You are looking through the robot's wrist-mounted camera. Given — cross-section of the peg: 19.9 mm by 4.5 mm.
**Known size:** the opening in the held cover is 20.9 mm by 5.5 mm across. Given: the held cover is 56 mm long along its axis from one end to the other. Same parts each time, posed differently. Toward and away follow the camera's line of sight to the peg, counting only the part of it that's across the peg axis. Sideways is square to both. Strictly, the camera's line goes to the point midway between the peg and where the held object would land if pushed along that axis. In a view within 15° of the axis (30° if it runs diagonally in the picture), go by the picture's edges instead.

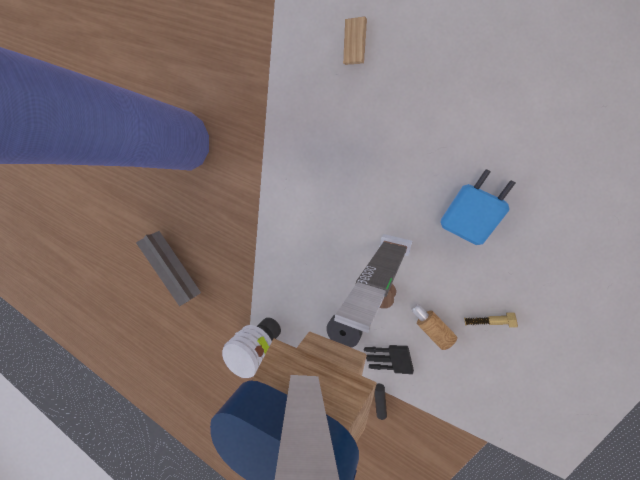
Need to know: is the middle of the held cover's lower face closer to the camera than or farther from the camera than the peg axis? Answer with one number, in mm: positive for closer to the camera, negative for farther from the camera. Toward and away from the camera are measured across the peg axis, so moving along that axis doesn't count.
0.0
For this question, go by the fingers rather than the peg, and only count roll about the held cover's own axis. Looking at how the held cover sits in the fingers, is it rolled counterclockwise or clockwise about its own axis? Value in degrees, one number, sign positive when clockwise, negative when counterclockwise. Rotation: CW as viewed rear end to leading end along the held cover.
0
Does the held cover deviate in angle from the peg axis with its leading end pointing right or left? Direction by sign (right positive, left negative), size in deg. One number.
0
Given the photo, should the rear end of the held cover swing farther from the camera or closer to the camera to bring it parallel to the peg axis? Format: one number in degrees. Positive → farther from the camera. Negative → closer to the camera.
0
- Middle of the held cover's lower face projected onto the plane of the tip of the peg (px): (351, 323)

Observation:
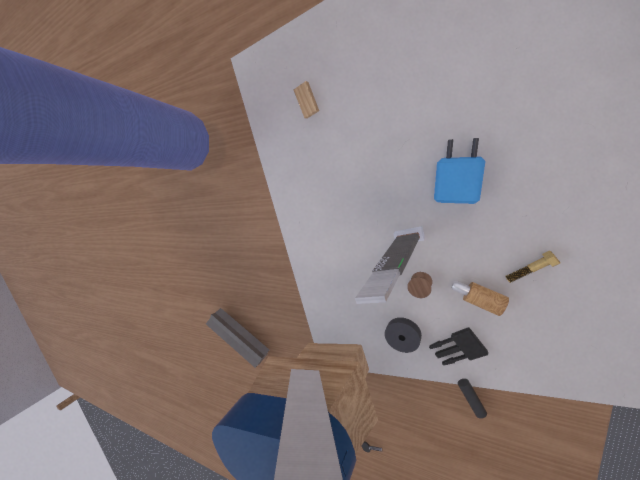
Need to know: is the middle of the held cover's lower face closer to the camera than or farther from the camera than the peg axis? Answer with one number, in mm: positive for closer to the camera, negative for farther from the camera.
0.0
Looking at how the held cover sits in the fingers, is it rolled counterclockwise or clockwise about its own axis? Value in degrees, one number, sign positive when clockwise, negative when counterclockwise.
-26
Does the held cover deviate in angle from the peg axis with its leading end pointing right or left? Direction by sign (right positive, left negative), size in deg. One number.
0
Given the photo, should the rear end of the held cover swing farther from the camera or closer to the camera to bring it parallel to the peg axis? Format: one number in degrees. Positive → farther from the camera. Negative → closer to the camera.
0
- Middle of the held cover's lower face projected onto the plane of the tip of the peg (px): (370, 300)

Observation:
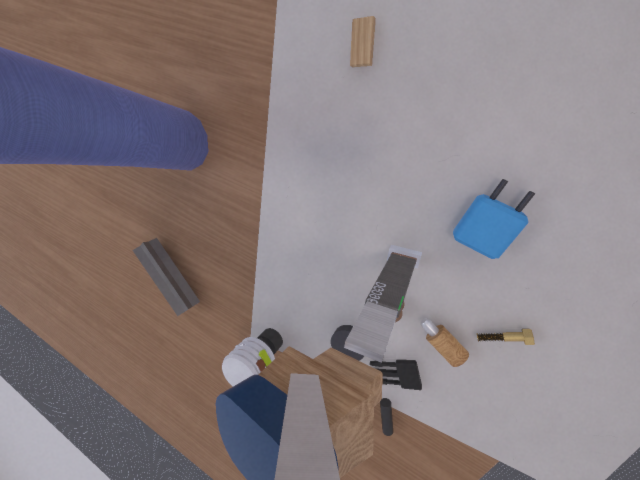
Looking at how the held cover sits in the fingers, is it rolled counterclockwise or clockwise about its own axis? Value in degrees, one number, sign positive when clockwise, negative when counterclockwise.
-13
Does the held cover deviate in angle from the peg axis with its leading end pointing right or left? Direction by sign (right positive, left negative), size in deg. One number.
20
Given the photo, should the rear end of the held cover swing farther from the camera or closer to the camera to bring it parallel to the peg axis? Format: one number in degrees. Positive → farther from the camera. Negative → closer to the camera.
0
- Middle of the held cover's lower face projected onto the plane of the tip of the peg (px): (363, 351)

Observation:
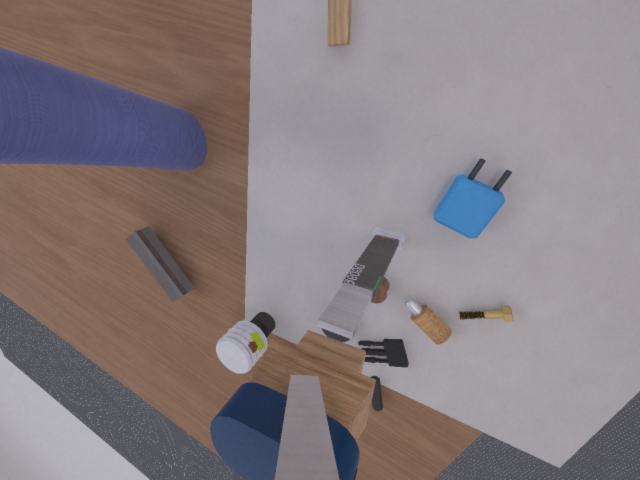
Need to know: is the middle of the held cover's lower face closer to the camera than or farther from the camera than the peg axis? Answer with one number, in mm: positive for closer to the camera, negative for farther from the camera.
2.6
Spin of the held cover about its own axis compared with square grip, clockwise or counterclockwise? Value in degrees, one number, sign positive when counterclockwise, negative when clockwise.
1
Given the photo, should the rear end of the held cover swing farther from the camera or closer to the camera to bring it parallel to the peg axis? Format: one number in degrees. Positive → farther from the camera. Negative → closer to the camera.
2
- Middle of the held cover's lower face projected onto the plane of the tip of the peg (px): (344, 331)

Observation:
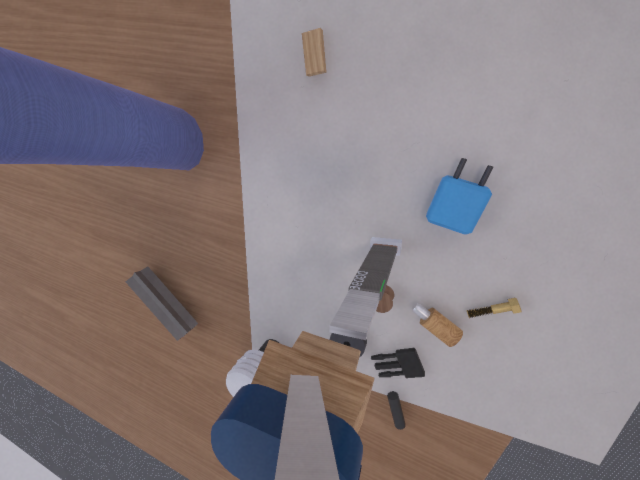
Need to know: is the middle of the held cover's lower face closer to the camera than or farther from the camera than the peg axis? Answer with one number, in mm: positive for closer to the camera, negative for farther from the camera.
-1.5
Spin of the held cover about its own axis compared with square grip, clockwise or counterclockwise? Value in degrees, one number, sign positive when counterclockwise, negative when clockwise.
-1
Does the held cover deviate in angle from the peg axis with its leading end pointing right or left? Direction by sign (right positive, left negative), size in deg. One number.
-2
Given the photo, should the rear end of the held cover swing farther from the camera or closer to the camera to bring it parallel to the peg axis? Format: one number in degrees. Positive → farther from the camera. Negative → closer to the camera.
1
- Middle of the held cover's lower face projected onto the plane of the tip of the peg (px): (338, 330)

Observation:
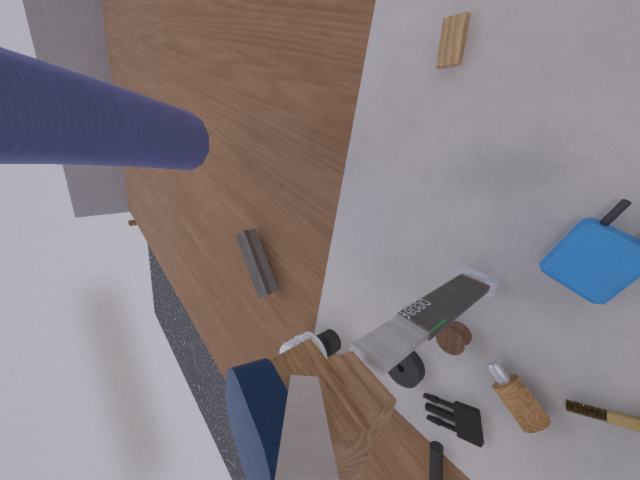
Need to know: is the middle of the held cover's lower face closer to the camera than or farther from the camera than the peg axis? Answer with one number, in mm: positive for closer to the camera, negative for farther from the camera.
2.6
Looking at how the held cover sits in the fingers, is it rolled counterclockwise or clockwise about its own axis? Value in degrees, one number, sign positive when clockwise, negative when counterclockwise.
0
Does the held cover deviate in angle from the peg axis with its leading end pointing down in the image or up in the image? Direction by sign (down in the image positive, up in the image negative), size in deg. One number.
12
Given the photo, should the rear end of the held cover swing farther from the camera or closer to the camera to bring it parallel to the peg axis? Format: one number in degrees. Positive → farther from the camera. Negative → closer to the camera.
-2
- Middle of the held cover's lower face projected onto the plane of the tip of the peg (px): (381, 374)

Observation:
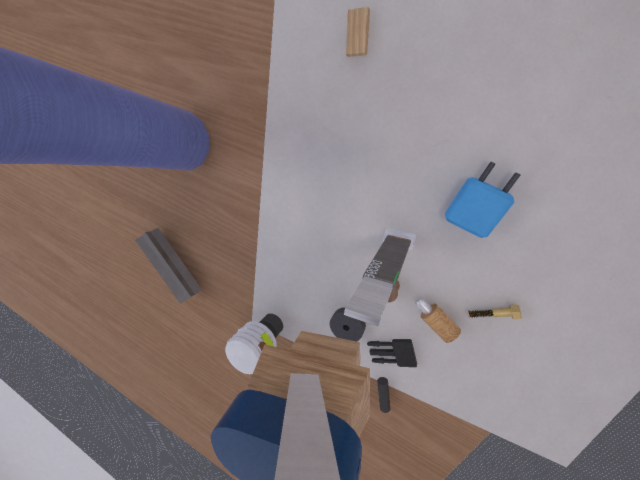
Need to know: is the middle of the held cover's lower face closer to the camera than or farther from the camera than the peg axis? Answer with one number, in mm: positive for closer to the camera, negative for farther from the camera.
-3.1
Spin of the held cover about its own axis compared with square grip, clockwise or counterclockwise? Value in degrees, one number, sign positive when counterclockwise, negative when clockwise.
9
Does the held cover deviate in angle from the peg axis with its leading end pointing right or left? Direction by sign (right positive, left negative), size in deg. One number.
-4
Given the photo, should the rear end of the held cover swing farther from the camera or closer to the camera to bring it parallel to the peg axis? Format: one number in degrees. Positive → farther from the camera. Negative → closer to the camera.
-2
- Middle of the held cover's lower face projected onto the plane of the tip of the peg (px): (348, 314)

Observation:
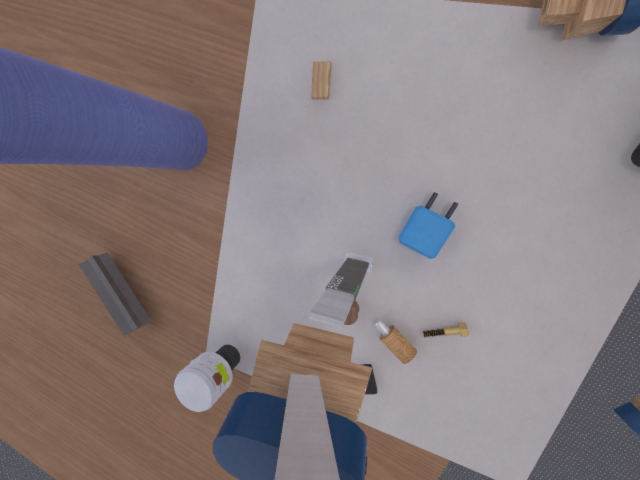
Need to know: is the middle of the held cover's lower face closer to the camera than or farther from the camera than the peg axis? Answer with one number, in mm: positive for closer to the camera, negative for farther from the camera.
3.9
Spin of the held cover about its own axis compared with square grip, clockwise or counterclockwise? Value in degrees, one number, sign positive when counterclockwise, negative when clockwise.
-1
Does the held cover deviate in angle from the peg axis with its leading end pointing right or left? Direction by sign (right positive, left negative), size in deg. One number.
-9
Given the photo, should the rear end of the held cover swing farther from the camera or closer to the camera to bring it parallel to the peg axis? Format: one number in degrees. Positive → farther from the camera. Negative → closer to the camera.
-14
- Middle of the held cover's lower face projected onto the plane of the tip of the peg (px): (333, 317)
